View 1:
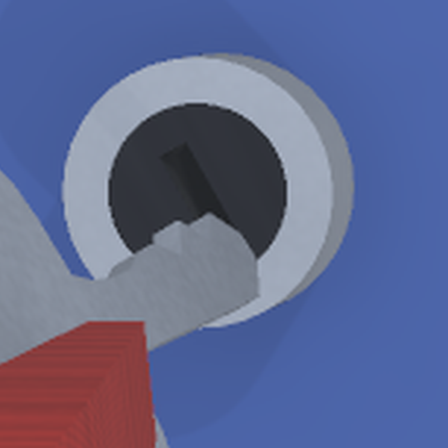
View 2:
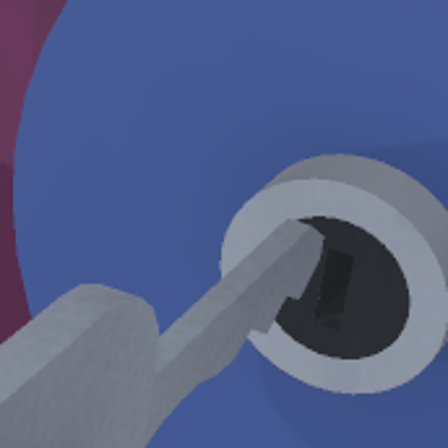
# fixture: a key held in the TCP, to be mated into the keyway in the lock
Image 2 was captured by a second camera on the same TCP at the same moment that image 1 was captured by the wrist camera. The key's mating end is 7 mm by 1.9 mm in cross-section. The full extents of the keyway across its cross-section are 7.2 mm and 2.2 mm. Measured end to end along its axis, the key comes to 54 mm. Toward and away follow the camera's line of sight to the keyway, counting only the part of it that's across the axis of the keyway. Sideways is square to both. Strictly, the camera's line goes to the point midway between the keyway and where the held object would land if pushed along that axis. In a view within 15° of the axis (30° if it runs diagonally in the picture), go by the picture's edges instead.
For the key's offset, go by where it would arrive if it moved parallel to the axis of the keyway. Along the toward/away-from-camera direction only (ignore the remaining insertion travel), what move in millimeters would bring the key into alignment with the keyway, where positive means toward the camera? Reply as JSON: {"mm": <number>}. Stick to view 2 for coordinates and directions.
{"mm": -4.1}

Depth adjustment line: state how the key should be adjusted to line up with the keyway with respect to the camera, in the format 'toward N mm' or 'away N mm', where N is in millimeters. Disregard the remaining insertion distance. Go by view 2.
away 4.1 mm

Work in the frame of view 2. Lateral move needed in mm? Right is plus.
3.8 mm

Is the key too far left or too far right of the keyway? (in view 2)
left
